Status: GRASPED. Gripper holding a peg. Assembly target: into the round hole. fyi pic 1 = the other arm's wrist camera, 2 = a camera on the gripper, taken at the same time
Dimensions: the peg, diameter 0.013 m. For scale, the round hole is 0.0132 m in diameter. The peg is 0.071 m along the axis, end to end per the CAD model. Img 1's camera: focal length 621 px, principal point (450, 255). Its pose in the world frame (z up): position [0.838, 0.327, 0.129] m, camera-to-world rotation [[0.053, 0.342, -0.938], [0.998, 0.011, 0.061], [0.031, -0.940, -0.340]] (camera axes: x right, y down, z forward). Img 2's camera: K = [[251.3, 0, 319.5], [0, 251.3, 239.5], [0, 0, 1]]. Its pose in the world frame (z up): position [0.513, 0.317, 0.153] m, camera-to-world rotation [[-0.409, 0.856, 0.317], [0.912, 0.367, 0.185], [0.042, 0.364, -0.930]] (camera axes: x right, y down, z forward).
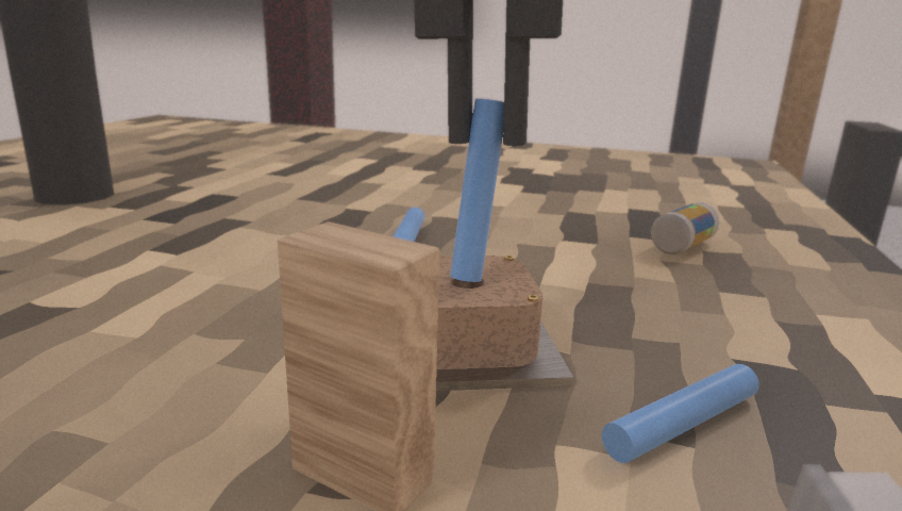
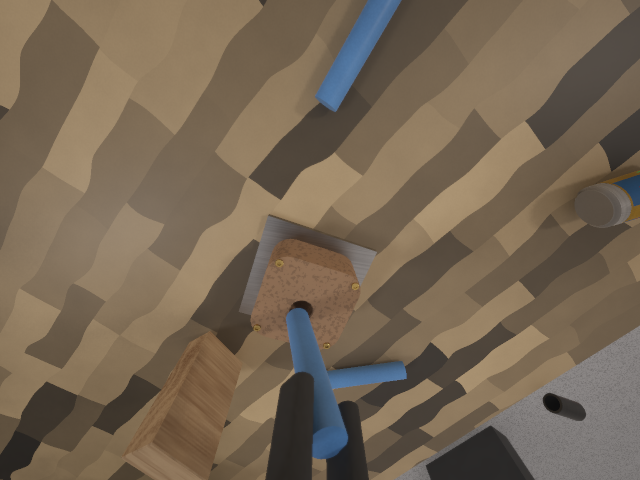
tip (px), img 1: (465, 277)
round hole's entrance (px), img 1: (467, 281)
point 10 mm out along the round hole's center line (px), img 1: (468, 259)
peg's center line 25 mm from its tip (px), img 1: (474, 217)
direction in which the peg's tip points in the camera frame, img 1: [-0.14, 0.98, 0.16]
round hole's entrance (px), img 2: (301, 310)
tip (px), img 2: (297, 318)
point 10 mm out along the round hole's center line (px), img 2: (300, 322)
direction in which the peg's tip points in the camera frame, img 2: [-0.22, -0.25, 0.94]
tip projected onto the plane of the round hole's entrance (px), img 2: (297, 314)
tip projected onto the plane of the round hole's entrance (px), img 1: (465, 284)
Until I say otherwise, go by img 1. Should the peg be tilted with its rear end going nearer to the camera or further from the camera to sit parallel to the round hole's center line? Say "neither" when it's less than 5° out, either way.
nearer
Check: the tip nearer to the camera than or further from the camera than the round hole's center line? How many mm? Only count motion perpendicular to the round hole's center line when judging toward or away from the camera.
3.6 mm nearer
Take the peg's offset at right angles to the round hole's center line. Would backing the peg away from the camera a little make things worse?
No
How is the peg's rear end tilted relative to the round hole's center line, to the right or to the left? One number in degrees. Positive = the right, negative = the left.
6
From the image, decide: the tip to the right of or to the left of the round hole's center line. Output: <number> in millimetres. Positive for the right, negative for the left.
-0.7
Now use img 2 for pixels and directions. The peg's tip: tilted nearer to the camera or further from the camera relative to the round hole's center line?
further
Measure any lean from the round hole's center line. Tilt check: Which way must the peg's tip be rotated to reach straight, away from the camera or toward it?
The tip must be rotated 7° toward the camera.
